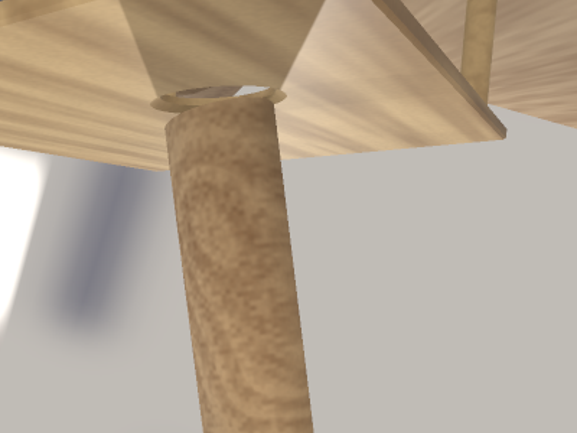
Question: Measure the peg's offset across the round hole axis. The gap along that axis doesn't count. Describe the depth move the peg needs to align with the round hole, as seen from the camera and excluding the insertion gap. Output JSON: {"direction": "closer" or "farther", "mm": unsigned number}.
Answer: {"direction": "closer", "mm": 3.8}

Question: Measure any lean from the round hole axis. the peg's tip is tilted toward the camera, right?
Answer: no

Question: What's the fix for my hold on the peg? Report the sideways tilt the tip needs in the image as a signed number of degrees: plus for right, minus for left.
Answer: 8.6°

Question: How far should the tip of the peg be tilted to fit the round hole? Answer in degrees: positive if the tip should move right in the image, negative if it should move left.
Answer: +8.6°
